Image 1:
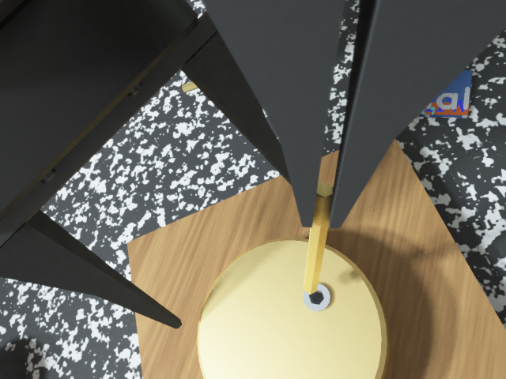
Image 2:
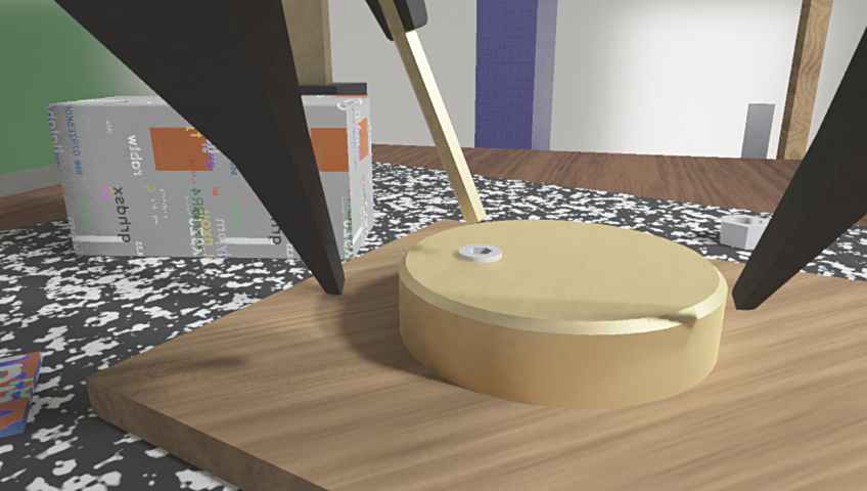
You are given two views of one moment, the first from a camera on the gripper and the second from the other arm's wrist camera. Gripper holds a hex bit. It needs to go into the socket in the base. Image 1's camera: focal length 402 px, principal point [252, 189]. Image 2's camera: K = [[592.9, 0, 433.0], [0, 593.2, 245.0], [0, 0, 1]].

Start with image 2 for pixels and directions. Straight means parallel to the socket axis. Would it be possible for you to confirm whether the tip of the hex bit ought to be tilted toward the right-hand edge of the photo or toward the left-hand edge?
It ought to be tilted toward the left-hand edge.
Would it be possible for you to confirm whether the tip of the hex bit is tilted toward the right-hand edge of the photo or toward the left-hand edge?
It is tilted toward the right-hand edge.
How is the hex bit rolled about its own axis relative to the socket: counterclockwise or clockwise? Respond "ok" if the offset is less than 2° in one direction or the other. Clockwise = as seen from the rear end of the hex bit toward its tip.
Clockwise
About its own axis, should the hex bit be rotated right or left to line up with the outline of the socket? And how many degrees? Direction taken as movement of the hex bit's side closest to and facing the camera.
Right, 17.8°
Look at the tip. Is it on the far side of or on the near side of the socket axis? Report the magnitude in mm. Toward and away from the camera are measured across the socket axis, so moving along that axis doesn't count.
Near side, 2 mm
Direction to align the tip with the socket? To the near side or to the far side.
Far side
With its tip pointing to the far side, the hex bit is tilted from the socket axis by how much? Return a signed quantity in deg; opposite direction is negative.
-1.9
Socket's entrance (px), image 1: [316, 297]
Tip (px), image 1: [310, 287]
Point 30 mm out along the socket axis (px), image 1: [294, 278]
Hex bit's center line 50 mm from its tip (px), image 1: [323, 197]
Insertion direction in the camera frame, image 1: [0.35, 0.40, 0.85]
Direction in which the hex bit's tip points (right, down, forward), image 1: [0.05, 0.63, 0.78]
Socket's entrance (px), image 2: [480, 250]
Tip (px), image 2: [476, 220]
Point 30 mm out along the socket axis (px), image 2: [482, 113]
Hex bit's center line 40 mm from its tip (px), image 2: [406, 40]
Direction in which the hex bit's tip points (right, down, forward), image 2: [0.37, 0.90, 0.22]
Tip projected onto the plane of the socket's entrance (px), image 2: [475, 252]
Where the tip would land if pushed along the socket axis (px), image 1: [315, 291]
